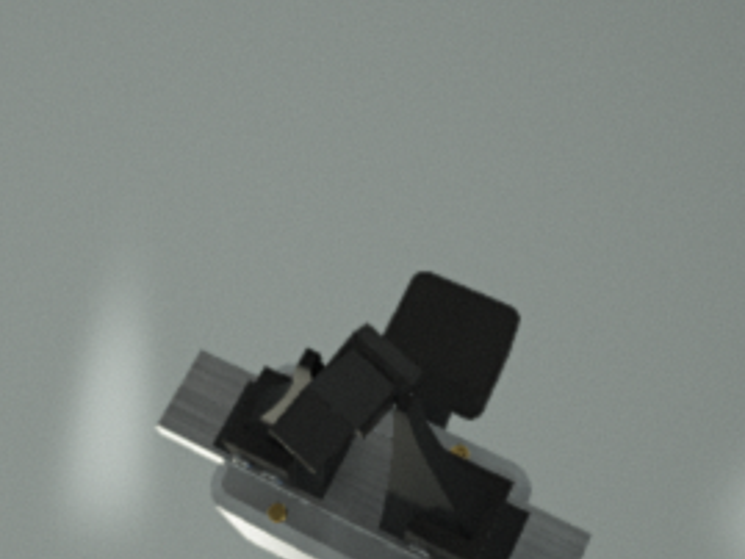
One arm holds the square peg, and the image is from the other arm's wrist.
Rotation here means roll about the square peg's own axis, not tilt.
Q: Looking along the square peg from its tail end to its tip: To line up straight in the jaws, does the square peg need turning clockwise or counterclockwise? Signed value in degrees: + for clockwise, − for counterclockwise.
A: 20
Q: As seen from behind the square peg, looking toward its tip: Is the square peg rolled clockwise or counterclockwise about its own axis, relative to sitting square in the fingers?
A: Counterclockwise
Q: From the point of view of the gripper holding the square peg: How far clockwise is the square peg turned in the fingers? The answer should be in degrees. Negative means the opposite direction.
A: -20
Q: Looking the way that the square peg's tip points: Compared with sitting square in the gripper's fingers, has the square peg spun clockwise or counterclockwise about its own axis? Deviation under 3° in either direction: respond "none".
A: Counterclockwise
